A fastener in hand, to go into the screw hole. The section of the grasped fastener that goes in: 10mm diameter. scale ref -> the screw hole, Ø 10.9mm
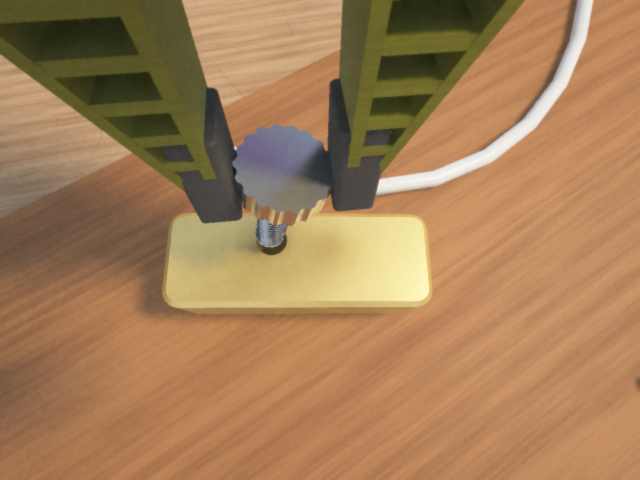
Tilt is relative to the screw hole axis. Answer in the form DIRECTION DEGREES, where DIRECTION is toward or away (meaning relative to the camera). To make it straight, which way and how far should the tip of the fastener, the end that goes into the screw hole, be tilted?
away 2

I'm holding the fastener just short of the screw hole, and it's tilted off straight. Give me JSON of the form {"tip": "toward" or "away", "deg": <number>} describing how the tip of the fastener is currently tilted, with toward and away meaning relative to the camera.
{"tip": "toward", "deg": 2}

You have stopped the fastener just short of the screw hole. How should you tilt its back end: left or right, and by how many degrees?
Left, 12°

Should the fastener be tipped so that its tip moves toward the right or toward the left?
Its tip should move toward the right.
